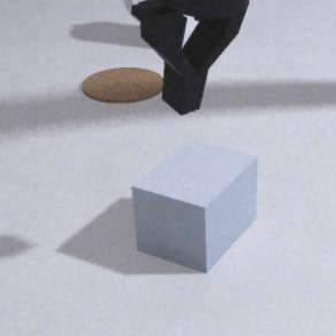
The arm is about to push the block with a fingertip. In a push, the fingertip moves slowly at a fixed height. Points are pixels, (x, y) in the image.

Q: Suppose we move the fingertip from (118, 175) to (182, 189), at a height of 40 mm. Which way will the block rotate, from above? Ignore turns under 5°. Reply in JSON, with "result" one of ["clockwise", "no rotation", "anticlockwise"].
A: {"result": "anticlockwise"}
